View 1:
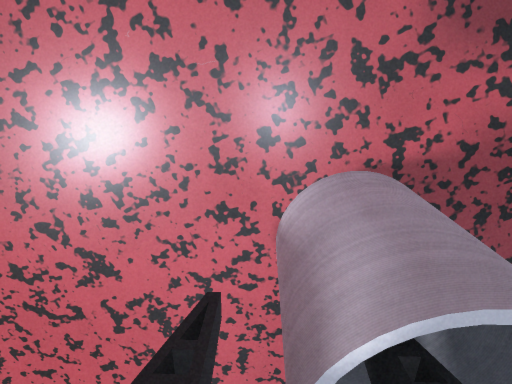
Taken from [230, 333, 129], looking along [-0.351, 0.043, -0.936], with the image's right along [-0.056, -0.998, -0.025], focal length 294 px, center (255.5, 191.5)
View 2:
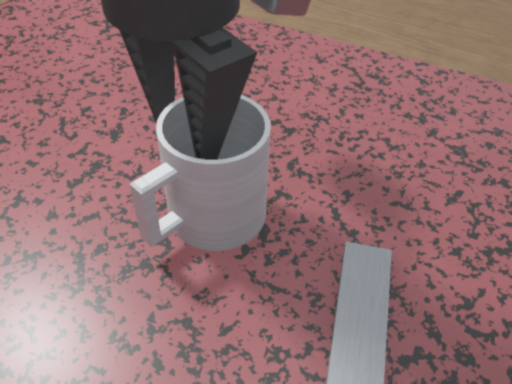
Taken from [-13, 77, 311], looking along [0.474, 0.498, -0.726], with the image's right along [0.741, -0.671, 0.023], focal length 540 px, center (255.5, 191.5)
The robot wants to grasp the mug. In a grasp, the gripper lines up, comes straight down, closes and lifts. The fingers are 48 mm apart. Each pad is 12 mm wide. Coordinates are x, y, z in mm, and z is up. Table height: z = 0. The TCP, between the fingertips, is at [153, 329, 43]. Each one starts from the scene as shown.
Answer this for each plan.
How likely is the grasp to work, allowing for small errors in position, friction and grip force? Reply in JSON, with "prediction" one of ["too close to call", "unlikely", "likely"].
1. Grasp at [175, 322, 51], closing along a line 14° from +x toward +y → {"prediction": "likely"}
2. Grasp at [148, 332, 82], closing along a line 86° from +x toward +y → {"prediction": "too close to call"}
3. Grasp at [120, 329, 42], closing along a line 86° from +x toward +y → {"prediction": "unlikely"}
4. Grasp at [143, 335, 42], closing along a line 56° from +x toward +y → {"prediction": "unlikely"}
